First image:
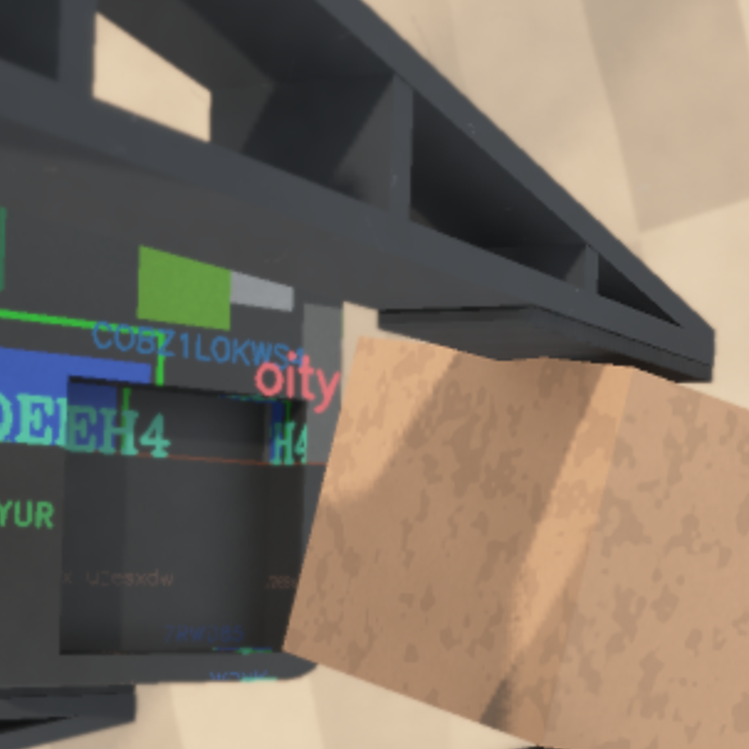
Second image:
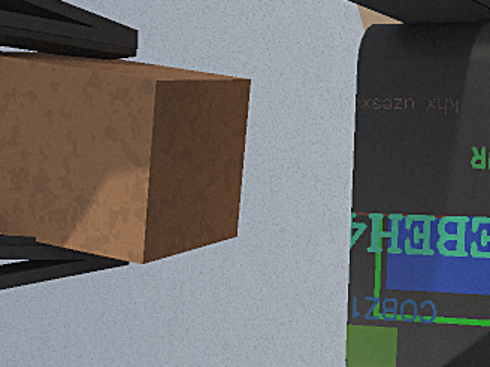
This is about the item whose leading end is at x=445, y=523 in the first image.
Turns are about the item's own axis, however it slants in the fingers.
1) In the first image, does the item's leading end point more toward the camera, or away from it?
Away
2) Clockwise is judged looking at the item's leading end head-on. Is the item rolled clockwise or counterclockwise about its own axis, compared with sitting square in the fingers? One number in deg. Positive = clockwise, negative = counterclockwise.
-8.7
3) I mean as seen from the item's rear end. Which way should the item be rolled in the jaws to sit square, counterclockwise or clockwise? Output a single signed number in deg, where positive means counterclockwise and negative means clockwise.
8.7
